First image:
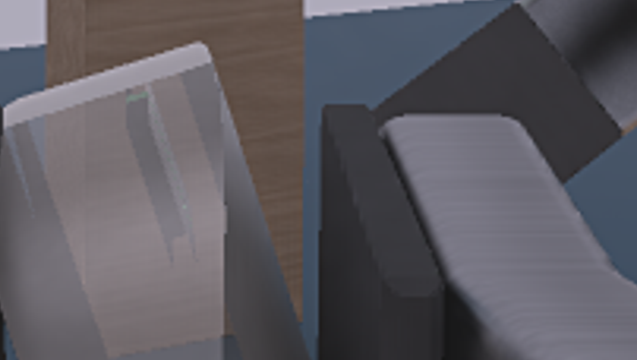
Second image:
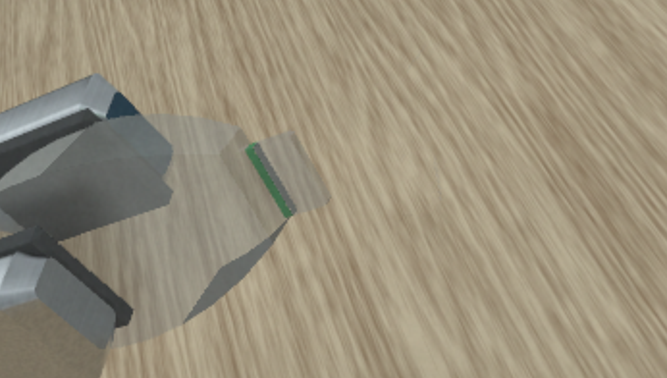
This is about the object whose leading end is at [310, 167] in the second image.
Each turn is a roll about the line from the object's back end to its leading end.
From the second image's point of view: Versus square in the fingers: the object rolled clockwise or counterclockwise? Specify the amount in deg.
18° clockwise

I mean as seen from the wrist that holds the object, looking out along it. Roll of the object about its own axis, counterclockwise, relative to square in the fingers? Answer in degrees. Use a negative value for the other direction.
18

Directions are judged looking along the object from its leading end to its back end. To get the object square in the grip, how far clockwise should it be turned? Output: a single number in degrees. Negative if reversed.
-18

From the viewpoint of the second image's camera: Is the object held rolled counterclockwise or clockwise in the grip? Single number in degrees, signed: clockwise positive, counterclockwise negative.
18

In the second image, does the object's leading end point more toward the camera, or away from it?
toward
